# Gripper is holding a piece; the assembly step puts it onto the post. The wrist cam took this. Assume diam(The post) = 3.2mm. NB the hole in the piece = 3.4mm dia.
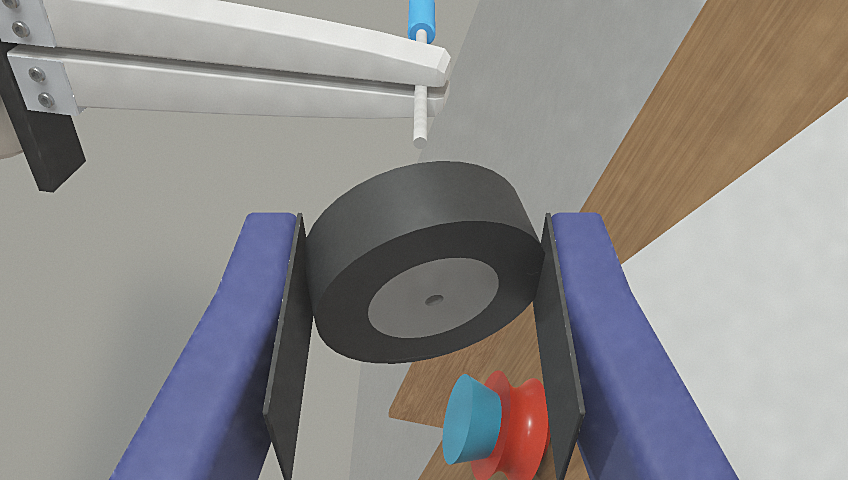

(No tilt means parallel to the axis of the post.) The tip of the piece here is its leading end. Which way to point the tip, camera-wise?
Away from the camera.

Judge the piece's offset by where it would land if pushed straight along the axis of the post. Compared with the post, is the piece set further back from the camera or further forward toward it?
Further back

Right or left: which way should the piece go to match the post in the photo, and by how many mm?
Right, 1.0 mm

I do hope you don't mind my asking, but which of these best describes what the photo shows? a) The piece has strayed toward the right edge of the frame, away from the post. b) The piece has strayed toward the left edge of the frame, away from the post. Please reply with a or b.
b

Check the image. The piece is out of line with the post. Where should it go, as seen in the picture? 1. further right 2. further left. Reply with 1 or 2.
1

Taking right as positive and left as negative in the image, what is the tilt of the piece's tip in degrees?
-15°

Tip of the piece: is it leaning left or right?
Left.
